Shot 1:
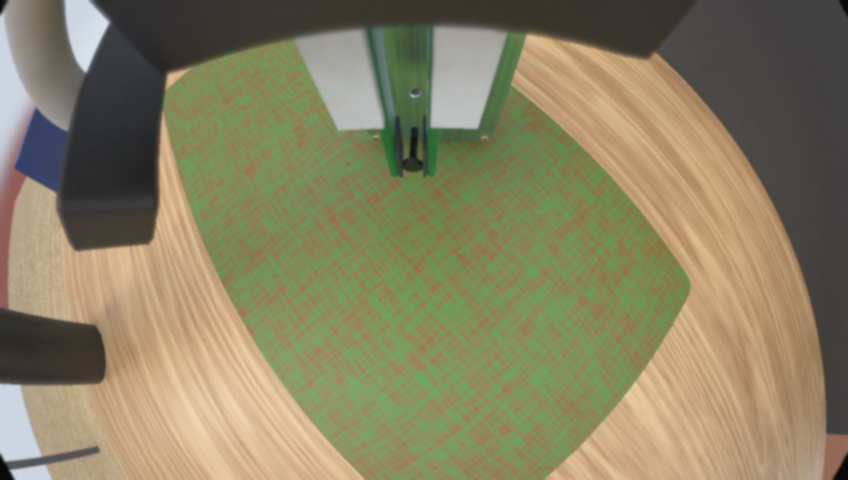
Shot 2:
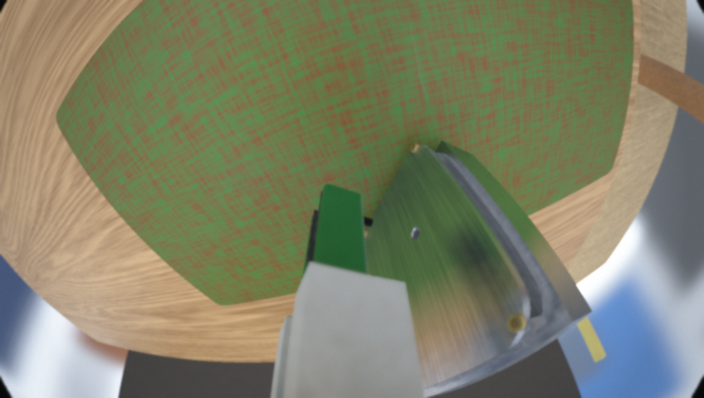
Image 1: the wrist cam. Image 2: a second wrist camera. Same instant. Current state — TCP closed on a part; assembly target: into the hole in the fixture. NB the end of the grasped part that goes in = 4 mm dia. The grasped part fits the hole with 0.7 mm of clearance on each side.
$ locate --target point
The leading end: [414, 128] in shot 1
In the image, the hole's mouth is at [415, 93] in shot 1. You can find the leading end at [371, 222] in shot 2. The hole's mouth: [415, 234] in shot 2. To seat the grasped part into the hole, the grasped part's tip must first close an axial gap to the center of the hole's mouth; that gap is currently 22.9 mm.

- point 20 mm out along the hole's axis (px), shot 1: [414, 121]
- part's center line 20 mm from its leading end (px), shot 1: [412, 163]
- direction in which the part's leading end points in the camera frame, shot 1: [0.04, -0.96, 0.26]
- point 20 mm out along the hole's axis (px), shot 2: [378, 226]
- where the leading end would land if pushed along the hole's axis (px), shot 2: [414, 231]
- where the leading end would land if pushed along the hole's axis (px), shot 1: [415, 94]
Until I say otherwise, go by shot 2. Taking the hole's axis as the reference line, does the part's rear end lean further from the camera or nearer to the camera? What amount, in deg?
Unclear from this view: somewhere between 21° nearer and 13° further. I'd look again from closer, or from another side.
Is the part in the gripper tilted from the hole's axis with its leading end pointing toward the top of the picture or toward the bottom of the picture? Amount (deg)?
Can't tell exactly from this view: probably between 9° up and 22° down. I'd look again from closer, or from another side.
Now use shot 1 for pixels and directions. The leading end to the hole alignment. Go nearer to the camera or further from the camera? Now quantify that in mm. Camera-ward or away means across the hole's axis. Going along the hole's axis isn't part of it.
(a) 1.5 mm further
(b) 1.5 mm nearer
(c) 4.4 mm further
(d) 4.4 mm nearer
b
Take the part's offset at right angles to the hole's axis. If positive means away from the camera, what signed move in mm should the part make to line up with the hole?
-1.5 mm
